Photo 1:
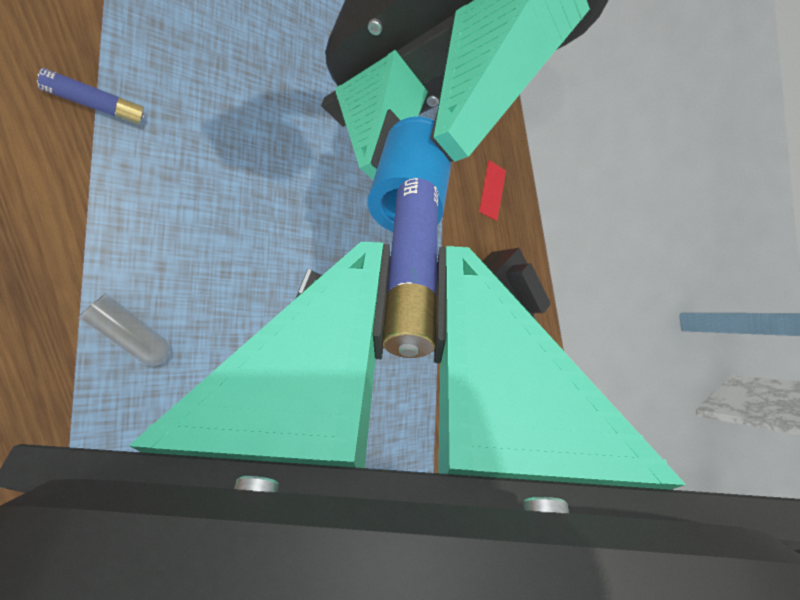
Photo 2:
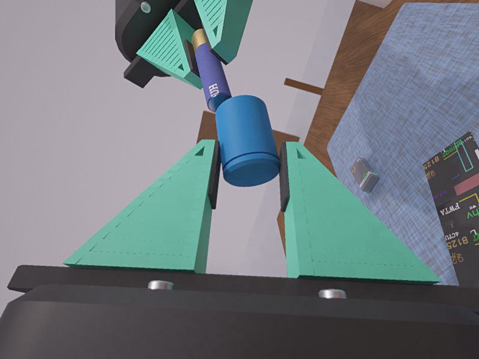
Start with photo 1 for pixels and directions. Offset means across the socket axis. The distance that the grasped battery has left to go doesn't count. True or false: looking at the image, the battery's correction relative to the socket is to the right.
False

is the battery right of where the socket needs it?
yes

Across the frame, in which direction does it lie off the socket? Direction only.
right

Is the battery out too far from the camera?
No

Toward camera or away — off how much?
9 mm toward the camera.

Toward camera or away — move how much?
9 mm away from the camera.

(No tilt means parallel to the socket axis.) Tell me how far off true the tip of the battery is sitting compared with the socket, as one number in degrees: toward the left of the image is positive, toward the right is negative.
6°
